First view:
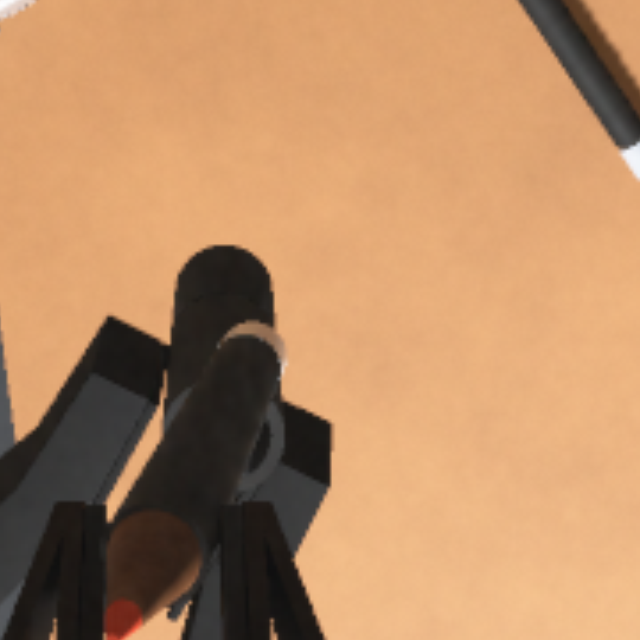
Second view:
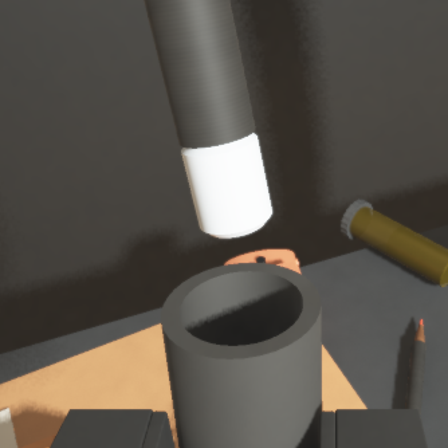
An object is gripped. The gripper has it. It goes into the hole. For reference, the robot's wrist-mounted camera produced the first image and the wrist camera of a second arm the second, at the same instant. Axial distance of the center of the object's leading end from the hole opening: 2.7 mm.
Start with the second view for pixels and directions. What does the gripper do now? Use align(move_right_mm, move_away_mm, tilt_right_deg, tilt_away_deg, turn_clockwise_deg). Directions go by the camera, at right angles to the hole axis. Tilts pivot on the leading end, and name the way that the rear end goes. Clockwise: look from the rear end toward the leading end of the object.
align(-0.2, -13.6, 8, -6, 0)
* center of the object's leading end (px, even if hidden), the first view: (252, 354)
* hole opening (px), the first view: (223, 437)
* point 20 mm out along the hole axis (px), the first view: (222, 489)
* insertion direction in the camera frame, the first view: [0.03, -0.39, 0.92]
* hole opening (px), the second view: (242, 305)
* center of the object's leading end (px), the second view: (237, 225)
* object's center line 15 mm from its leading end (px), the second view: (212, 113)
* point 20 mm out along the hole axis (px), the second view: (229, 136)
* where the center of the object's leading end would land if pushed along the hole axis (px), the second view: (239, 243)
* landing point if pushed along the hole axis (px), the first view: (252, 348)

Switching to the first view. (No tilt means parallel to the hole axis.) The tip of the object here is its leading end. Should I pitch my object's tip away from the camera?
No.

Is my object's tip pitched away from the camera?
Yes.
